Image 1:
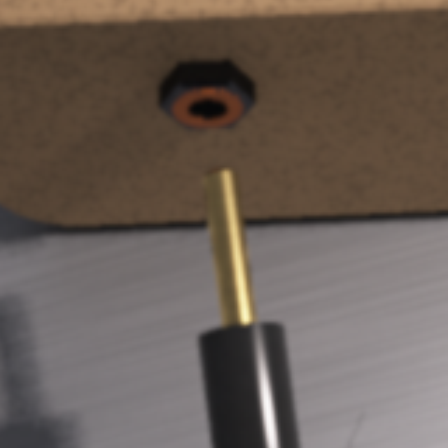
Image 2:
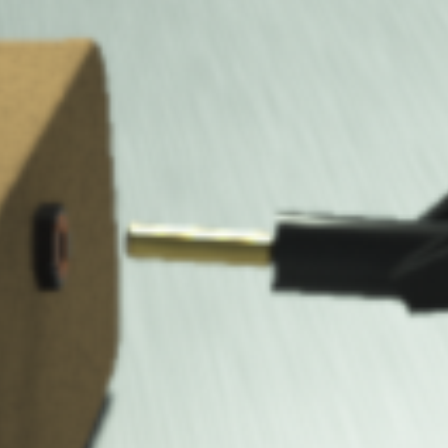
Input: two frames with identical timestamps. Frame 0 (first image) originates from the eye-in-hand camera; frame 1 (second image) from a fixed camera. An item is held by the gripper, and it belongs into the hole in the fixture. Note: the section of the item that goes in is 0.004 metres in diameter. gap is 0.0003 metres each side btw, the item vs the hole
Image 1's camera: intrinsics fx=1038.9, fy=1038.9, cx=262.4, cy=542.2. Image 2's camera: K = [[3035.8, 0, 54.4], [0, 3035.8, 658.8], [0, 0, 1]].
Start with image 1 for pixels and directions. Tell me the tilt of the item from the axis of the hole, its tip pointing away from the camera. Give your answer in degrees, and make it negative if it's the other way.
-6
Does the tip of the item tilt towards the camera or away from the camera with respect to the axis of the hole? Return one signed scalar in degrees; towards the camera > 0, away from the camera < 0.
+6
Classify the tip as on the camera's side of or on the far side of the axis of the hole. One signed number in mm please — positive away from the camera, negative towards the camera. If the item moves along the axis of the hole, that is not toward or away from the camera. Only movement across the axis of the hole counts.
-0.3
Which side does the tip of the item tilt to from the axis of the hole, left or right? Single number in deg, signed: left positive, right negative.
+5
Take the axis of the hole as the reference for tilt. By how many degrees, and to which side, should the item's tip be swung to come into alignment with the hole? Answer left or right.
5 degrees, right
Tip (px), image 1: (219,172)
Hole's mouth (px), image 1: (207,109)
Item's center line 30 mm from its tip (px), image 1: (255,440)
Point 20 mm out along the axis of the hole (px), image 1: (214,280)
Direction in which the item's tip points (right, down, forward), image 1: [-0.13, -0.99, 0.01]
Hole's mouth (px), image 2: (62,246)
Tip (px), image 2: (125,241)
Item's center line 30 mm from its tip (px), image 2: (373,258)
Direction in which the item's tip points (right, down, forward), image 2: [-1.00, -0.08, 0.06]
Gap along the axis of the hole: 7.6 mm
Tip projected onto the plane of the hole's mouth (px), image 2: (63,242)
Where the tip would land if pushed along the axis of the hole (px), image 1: (216,107)
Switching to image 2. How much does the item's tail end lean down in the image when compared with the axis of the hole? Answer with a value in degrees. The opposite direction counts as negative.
+4
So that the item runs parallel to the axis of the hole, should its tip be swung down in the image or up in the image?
Down
